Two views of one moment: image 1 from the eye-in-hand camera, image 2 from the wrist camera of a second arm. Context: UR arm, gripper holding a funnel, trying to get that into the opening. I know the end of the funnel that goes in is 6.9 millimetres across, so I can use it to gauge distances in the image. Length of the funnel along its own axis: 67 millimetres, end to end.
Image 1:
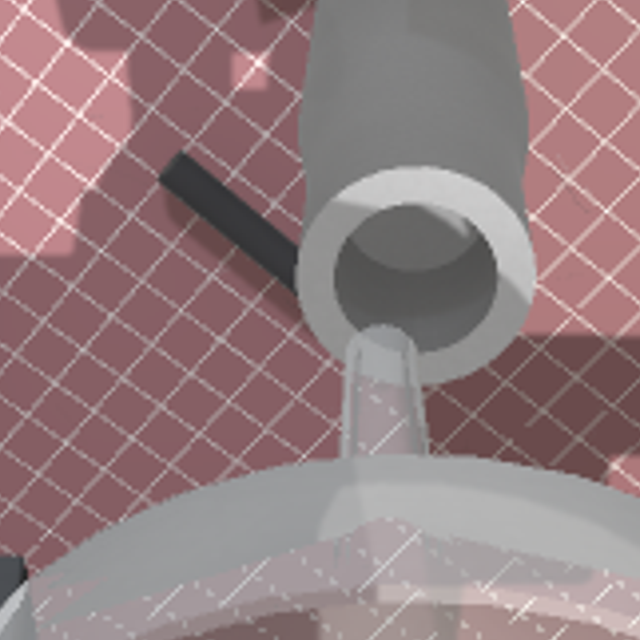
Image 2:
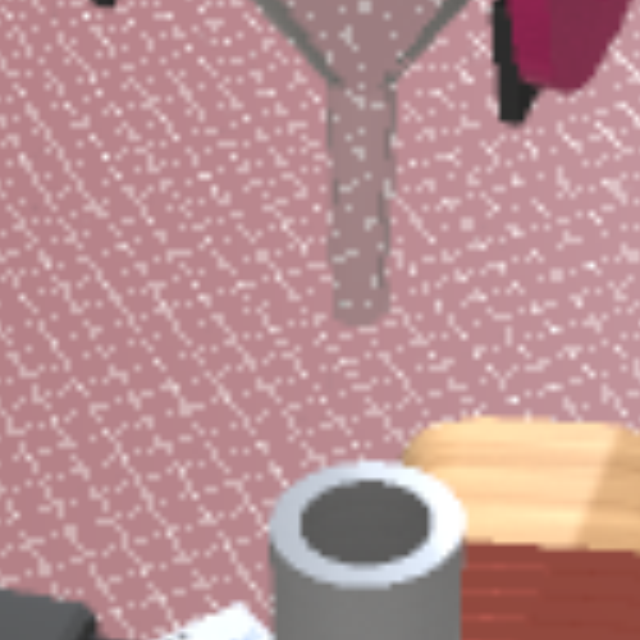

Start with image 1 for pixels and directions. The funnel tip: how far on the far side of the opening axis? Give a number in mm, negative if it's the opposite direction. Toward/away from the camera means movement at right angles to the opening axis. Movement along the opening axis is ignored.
-3.9
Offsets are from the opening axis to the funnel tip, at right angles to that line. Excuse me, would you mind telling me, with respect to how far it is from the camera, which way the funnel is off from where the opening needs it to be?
Too near the camera
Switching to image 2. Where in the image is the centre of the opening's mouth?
(366, 522)
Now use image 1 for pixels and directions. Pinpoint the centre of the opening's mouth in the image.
(415, 279)
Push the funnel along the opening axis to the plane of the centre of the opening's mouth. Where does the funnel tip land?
(384, 238)
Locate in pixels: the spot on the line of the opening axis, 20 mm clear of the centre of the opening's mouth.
(417, 378)
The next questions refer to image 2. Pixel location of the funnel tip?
(359, 310)
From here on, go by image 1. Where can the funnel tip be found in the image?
(381, 357)
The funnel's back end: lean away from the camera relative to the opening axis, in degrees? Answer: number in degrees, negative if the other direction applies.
+2
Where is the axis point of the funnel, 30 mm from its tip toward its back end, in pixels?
(388, 576)
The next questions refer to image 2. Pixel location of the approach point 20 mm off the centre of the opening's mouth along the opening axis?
(366, 371)
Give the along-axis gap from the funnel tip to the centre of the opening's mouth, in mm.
24.2 mm
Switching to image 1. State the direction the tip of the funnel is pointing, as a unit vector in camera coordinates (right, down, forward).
[0.04, -0.50, 0.87]
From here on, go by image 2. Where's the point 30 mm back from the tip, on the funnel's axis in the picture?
(362, 49)
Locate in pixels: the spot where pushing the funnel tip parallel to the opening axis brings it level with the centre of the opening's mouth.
(359, 495)
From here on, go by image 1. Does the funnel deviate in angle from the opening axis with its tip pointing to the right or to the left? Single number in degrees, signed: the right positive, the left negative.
-1
